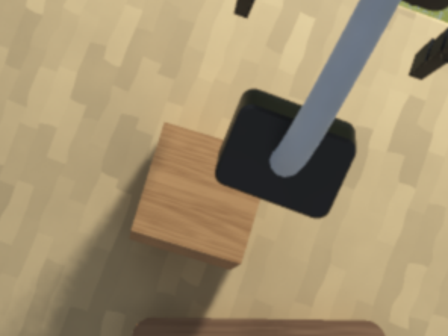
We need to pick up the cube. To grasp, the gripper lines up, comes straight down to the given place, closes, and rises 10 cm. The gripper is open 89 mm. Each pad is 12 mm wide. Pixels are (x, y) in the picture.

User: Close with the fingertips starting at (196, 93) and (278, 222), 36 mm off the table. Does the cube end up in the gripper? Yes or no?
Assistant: No
